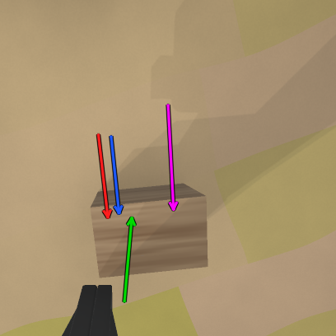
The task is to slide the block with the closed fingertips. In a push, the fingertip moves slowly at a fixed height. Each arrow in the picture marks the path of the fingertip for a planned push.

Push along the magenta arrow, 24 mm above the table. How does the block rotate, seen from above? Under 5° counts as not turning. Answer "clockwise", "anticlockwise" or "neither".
clockwise
